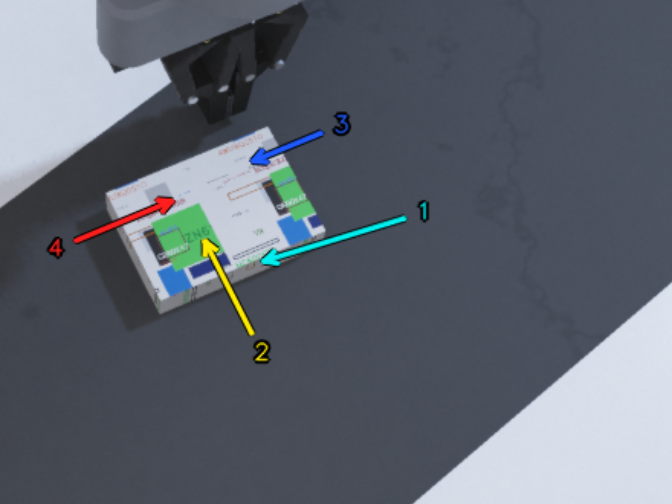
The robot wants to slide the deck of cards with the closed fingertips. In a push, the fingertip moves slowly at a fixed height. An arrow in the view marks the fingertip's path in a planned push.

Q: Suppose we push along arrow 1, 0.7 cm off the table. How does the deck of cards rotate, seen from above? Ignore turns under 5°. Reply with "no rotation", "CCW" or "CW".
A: CW

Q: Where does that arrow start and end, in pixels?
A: From (404, 218) to (264, 261)
